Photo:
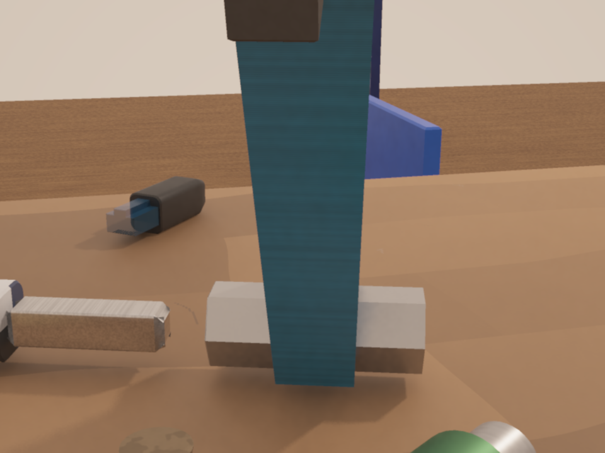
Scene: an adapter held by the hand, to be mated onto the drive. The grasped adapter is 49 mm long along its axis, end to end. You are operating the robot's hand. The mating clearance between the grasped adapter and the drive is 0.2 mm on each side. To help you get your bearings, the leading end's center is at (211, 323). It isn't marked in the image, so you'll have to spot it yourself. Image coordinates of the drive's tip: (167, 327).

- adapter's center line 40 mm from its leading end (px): (382, 329)
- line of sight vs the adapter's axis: 80°
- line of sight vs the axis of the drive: 77°
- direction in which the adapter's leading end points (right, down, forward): [-1.00, -0.03, 0.07]
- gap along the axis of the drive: 11.0 mm
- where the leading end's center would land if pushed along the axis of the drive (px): (166, 321)
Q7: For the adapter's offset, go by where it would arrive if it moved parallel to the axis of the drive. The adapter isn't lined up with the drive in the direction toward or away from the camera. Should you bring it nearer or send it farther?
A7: Farther
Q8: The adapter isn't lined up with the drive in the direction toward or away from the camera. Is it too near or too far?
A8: Too near
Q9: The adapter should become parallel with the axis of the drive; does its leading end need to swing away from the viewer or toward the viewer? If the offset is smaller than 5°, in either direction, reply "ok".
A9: ok
